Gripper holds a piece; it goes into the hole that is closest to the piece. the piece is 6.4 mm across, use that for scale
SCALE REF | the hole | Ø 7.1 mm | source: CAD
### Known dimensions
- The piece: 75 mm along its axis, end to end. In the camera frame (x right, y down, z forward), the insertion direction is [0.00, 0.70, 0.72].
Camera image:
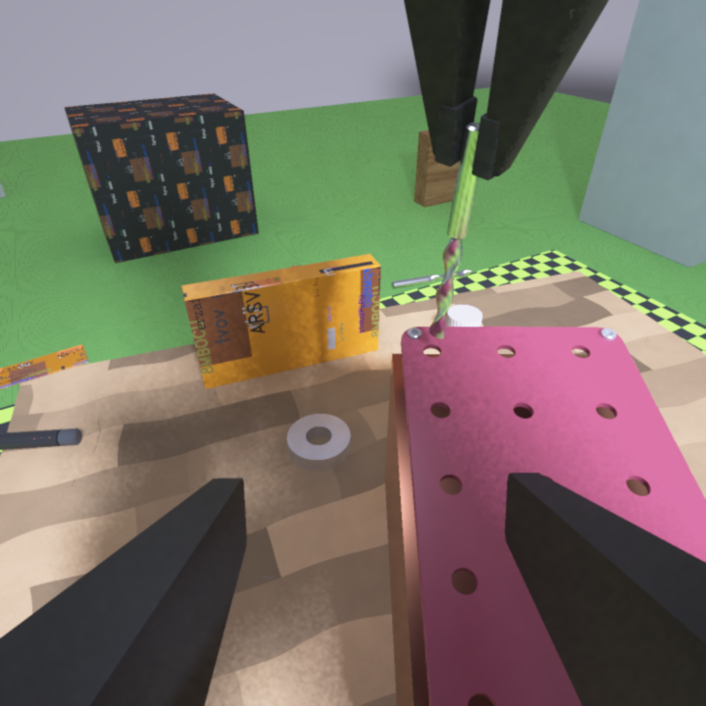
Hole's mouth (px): (432, 350)
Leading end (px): (436, 335)
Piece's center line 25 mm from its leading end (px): (447, 278)
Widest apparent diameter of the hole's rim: 18 px
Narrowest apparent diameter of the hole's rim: 13 px
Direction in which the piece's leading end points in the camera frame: [-0.04, 0.75, 0.66]
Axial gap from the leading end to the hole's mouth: 9 mm
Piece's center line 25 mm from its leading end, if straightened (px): (444, 282)
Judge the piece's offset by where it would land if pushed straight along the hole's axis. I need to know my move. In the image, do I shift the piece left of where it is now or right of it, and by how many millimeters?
Left of it, 1 mm
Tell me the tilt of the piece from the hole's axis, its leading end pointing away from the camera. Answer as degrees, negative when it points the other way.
-5
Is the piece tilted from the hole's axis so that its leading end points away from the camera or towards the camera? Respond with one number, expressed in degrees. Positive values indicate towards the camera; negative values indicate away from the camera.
+5
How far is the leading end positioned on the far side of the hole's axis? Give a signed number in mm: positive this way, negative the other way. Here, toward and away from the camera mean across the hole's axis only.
0
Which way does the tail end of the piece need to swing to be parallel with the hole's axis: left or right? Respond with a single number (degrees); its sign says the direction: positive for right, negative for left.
-2
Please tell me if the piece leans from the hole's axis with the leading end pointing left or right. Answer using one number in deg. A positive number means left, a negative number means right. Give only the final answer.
+2
